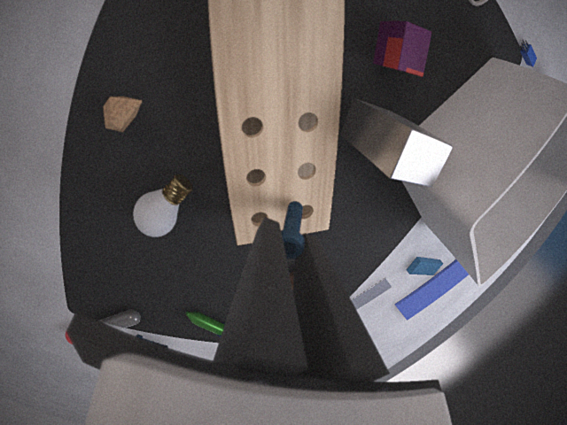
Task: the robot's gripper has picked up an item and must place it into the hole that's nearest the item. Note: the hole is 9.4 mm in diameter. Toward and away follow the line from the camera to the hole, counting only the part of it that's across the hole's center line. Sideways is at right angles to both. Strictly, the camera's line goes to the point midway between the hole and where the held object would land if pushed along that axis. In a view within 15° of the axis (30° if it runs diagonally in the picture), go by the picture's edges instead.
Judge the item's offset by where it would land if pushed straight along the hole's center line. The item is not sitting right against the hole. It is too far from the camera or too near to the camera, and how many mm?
Too near to the camera, by 7.2 mm.

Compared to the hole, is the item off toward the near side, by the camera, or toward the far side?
Toward the near side, 7.2 mm.

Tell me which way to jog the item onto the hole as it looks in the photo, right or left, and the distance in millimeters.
Right, 3.6 millimeters

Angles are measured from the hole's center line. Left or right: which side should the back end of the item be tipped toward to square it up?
Right

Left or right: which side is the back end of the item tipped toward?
Left

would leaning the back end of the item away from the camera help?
yes

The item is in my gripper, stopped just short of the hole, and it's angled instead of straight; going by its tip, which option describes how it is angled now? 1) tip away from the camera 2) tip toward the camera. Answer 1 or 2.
1

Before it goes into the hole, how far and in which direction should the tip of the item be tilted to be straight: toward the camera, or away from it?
16° toward the camera
